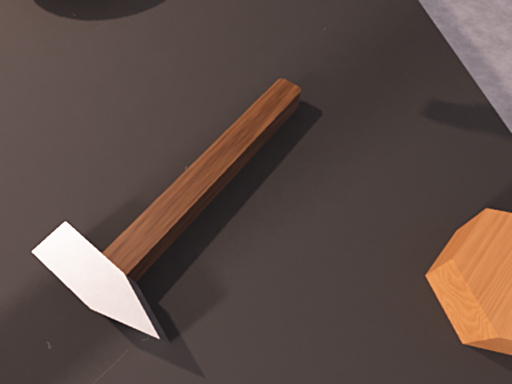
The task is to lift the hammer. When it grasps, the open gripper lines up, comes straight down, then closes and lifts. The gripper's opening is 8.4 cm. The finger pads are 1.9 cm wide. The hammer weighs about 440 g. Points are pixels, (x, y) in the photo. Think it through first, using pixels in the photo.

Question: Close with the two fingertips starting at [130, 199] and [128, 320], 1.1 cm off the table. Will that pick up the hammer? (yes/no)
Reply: Way in: a finger hits the hammer at [117, 320].
Answer: no
